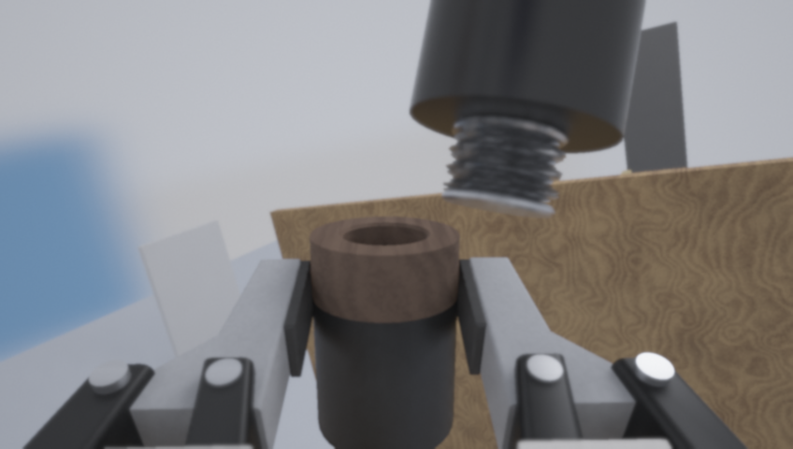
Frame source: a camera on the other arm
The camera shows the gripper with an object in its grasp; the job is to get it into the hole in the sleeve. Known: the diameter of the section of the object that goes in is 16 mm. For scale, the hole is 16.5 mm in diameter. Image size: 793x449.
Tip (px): x=496, y=208
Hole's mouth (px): x=385, y=232
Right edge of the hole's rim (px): x=427, y=233
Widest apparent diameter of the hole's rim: 84 px
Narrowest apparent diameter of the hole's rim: 22 px
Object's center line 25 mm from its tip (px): x=528, y=30
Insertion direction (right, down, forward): [0.00, 0.97, 0.24]
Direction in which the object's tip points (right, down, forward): [-0.18, 0.98, -0.01]
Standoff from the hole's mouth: 10.3 mm
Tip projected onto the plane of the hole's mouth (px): x=492, y=279
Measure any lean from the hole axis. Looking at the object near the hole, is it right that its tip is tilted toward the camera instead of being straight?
Yes
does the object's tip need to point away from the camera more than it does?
yes
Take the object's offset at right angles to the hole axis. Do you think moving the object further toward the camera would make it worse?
Yes
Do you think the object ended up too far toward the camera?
Yes
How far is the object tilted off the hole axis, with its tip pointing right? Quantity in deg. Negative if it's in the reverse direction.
-9
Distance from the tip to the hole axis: 30.2 mm
